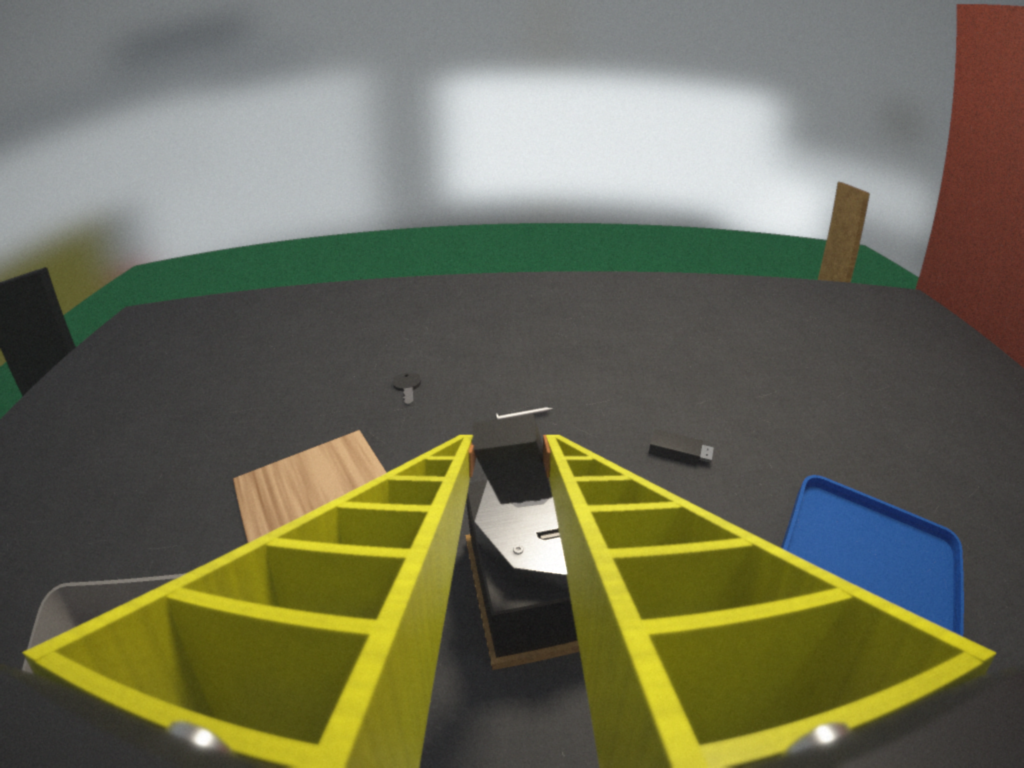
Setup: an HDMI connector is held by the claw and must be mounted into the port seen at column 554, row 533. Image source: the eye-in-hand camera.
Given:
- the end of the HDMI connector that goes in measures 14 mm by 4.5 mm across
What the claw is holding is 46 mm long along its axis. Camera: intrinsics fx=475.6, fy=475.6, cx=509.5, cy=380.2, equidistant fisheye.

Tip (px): (530, 500)
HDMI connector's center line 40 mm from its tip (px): (507, 442)
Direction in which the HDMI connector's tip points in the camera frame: [0.20, 0.64, 0.74]
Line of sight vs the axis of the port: 38.6 deg
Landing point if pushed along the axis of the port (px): (529, 545)
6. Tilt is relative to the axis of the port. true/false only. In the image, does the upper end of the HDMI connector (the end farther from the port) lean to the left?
true
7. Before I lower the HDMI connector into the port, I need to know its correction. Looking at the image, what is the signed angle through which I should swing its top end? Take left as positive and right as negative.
-9.3°
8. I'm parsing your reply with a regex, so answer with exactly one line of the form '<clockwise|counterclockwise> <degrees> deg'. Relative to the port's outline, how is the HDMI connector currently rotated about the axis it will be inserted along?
clockwise 12.0 deg
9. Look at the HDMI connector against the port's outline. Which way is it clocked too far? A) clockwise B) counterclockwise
A
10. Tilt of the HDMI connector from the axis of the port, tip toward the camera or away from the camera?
Away
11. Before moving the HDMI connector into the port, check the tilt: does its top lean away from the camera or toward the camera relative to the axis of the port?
Toward
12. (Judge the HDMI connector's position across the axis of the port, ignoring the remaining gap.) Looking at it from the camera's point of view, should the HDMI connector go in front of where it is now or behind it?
behind
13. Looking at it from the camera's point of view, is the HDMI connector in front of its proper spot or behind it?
front
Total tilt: 19.3 deg
